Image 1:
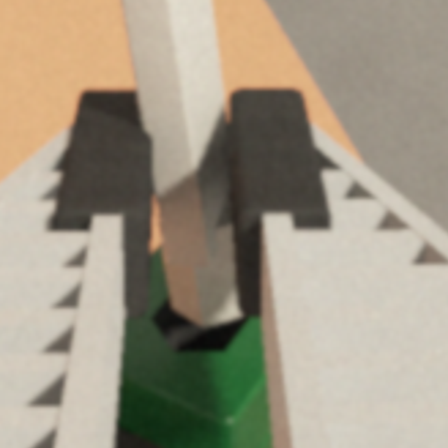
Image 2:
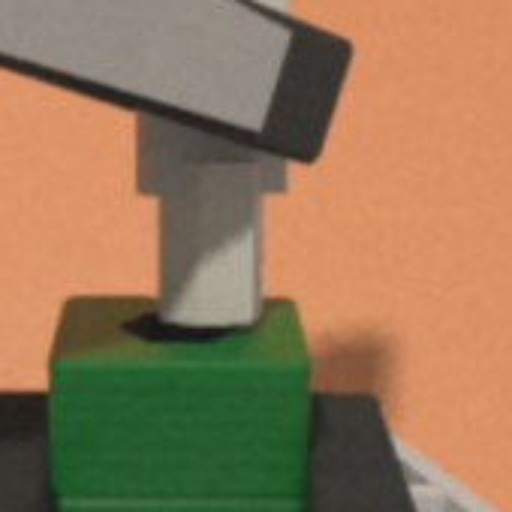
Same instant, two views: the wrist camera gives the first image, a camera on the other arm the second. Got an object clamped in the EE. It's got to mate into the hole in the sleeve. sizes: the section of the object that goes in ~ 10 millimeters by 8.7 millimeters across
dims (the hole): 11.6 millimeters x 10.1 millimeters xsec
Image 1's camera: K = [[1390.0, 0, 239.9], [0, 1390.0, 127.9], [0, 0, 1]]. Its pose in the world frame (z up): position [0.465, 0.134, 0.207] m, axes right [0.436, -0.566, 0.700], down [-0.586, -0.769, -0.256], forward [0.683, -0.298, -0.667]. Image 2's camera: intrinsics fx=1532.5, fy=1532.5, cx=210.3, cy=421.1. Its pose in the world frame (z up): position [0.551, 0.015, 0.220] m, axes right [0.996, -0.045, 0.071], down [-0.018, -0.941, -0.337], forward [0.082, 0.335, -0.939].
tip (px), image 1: (213, 297)
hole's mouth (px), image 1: (200, 318)
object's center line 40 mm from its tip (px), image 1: (169, 12)
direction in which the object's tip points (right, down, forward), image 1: [0.10, 0.79, 0.61]
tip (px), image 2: (211, 317)
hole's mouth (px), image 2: (179, 326)
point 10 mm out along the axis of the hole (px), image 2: (180, 220)
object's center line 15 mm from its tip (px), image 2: (211, 152)
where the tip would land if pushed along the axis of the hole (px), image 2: (211, 327)
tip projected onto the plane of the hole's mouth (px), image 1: (213, 303)
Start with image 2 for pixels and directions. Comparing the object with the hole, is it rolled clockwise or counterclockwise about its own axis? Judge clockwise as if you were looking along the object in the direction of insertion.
counterclockwise
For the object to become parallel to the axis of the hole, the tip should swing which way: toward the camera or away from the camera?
away
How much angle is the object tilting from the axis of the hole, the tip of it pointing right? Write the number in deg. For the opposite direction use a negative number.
+1
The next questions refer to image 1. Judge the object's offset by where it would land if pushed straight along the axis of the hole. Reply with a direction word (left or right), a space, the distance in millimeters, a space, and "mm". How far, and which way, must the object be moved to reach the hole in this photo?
left 2 mm
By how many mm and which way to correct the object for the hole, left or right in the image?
2 mm left
